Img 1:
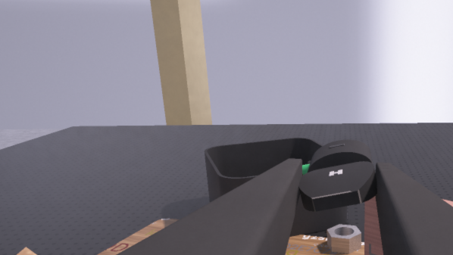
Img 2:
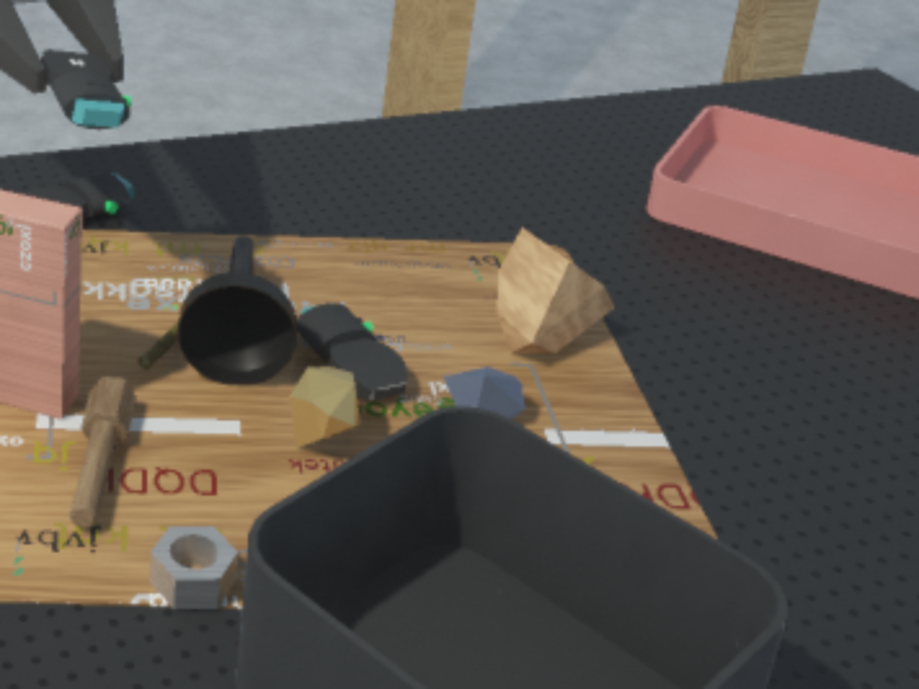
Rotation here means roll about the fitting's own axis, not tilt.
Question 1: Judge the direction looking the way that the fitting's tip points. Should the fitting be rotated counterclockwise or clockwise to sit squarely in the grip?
Clockwise
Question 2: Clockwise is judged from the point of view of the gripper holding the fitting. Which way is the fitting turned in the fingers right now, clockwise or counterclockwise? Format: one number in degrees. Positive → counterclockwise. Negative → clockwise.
+14
